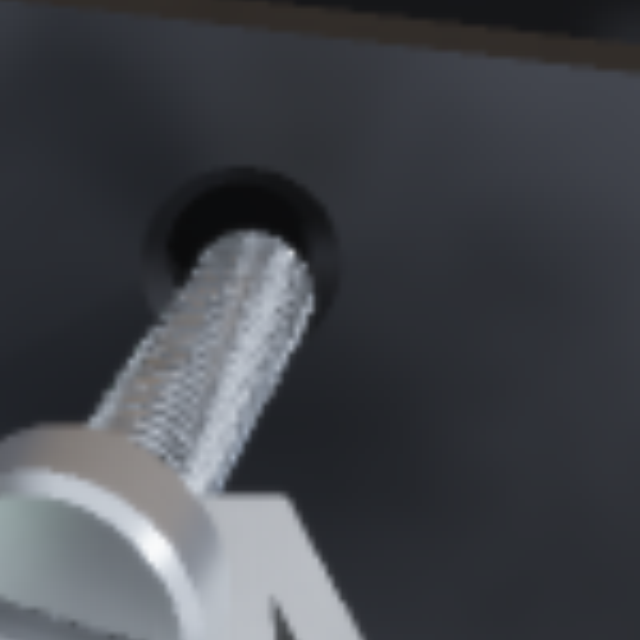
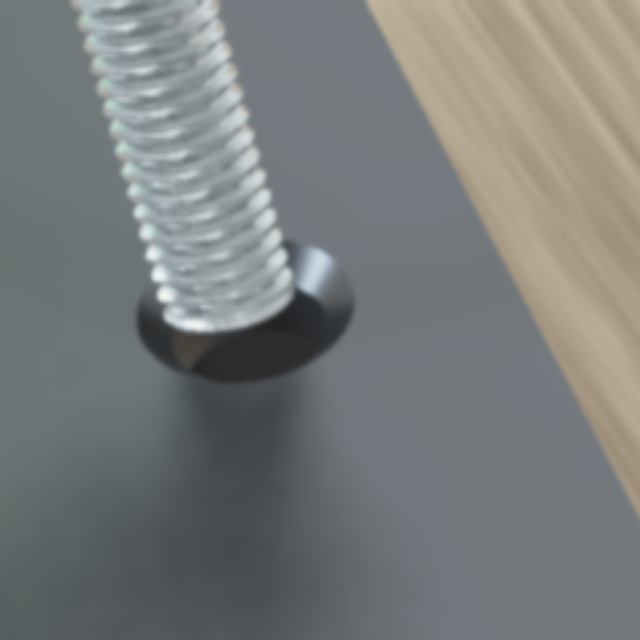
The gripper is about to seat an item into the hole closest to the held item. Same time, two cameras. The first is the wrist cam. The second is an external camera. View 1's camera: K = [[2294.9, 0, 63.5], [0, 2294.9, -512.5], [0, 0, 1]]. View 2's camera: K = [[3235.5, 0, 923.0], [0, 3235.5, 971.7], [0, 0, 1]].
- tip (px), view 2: (231, 305)
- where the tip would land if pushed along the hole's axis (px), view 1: (252, 279)
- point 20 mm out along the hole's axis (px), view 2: (187, 31)
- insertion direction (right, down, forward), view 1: [0.00, -0.10, 1.00]
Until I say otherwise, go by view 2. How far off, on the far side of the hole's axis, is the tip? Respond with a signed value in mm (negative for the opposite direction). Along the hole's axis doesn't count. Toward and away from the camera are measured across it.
-1.0
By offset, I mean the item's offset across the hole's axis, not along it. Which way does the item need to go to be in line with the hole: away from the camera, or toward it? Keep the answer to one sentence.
It needs to go away from the camera.
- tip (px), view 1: (254, 287)
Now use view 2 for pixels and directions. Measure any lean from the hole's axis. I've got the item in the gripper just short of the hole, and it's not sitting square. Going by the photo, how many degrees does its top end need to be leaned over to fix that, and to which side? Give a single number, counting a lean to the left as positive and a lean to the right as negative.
-4°
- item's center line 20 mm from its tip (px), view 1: (169, 429)
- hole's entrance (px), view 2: (245, 308)
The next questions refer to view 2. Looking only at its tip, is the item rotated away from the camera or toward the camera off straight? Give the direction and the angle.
Toward the camera, 18°
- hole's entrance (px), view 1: (241, 264)
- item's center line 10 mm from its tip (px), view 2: (186, 147)
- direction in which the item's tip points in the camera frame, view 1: [0.32, -0.07, 0.95]
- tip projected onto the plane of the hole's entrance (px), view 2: (234, 321)
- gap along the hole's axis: 1.3 mm
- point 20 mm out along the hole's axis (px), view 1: (268, 417)
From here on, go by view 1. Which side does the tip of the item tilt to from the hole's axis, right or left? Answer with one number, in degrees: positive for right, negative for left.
18
